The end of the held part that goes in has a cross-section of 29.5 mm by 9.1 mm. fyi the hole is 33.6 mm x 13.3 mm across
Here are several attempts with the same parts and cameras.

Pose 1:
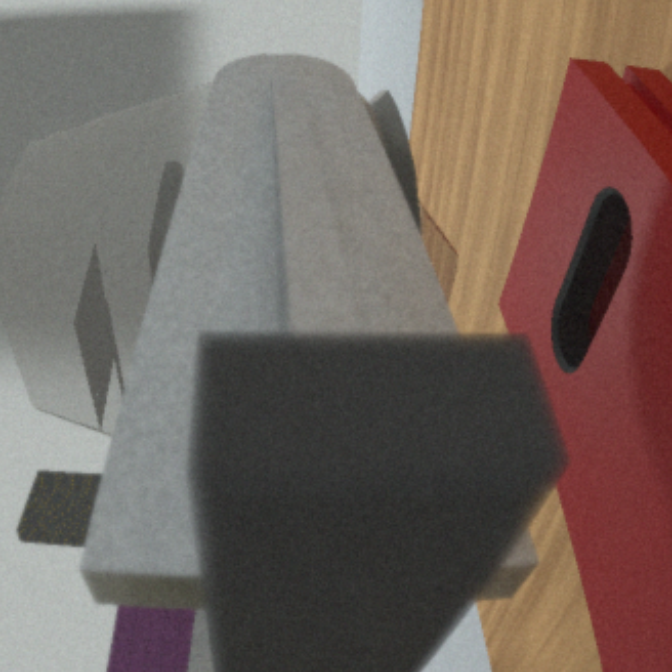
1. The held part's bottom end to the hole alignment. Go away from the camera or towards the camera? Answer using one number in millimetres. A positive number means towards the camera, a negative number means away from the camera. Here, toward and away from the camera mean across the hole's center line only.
0
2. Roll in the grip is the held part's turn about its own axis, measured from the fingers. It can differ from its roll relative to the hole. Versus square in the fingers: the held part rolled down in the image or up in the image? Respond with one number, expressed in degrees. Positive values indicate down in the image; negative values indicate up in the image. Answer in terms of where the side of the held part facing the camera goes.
0
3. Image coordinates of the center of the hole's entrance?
(587, 285)
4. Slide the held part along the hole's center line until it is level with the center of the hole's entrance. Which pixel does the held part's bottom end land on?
(587, 285)

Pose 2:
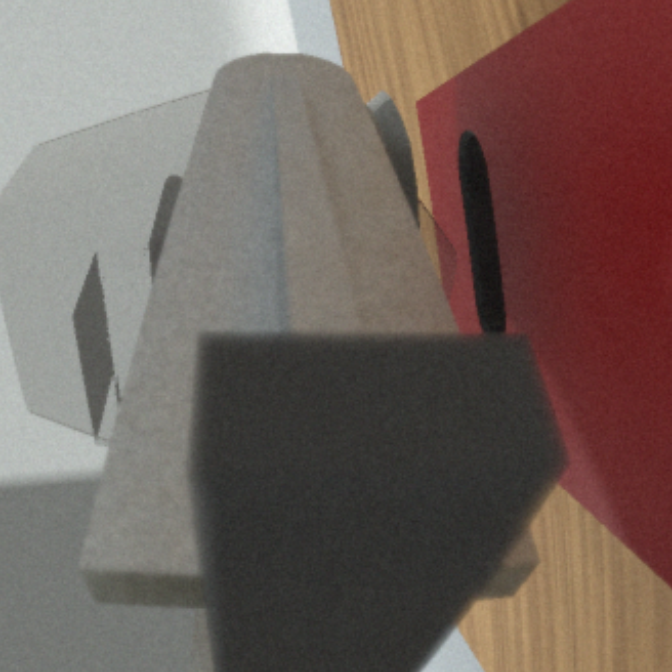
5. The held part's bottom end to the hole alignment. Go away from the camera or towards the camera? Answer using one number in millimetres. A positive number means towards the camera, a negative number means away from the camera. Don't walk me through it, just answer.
-2
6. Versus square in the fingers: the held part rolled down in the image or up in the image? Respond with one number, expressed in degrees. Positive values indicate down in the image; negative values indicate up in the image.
-9
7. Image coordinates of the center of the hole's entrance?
(481, 240)
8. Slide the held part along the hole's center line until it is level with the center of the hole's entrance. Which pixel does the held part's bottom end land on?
(492, 277)

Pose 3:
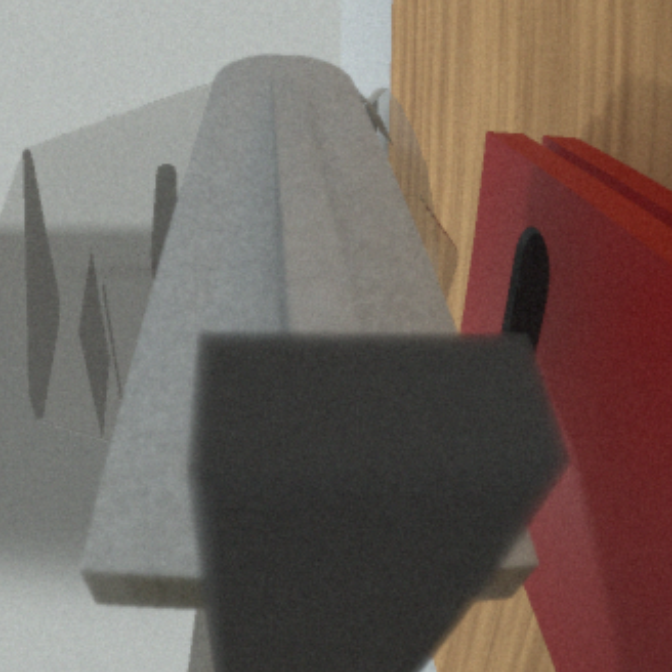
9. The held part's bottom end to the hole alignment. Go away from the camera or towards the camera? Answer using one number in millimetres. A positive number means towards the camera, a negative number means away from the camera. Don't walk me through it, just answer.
-1
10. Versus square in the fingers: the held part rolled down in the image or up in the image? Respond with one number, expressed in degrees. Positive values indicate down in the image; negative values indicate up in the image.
0
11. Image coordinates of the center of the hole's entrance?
(519, 333)
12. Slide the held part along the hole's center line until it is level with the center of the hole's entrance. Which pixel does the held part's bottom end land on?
(520, 278)

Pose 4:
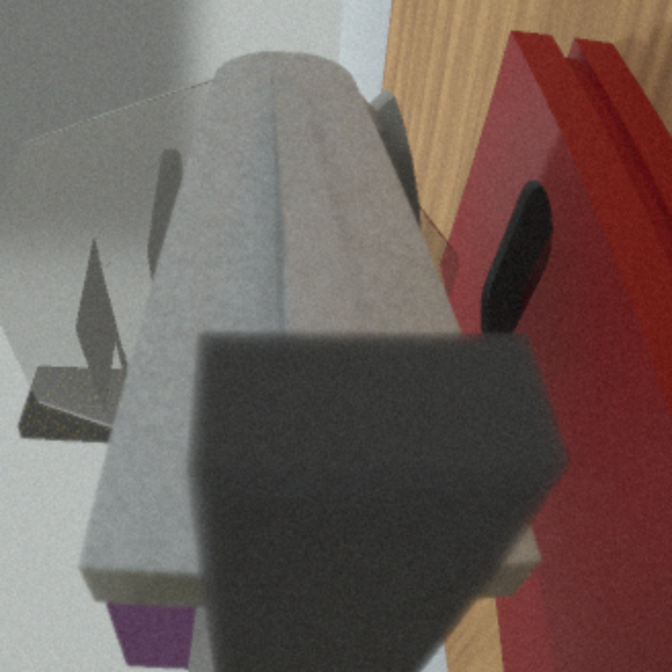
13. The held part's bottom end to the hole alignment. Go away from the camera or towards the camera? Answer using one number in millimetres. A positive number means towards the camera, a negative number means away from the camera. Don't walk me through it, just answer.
0
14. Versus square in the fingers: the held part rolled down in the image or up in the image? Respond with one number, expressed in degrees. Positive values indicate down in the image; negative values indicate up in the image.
9
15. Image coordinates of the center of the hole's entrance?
(512, 275)
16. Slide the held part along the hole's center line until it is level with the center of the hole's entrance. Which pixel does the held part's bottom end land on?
(512, 284)

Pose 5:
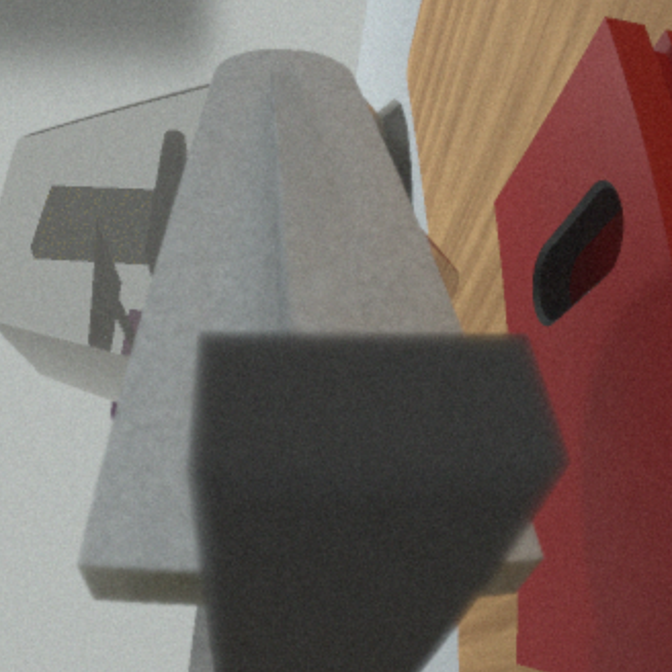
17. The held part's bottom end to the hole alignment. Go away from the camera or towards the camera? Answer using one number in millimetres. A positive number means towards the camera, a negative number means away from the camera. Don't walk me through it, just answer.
-3
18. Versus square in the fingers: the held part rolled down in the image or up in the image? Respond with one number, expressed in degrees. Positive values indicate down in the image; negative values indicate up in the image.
24
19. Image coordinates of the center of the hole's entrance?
(572, 258)
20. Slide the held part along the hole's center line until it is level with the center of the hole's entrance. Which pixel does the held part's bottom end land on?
(577, 300)
